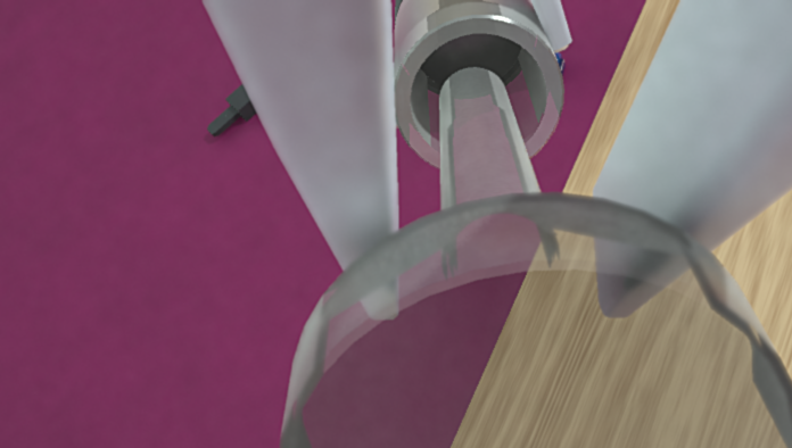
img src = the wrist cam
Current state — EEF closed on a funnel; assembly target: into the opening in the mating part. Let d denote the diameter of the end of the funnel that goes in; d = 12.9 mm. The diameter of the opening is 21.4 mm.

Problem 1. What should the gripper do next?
It's lined up and straight, so push it straight in.
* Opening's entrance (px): x=478, y=100
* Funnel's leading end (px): x=473, y=99
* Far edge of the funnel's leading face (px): x=478, y=130
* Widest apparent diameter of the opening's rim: 137 px
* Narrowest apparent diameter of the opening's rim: 128 px
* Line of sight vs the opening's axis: 22°
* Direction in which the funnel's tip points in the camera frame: [-0.01, -0.52, 0.85]
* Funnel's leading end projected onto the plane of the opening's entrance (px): x=471, y=90
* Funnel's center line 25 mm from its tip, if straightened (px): x=485, y=170
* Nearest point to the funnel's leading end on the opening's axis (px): x=480, y=110
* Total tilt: 0°
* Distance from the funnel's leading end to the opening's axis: 2.0 mm
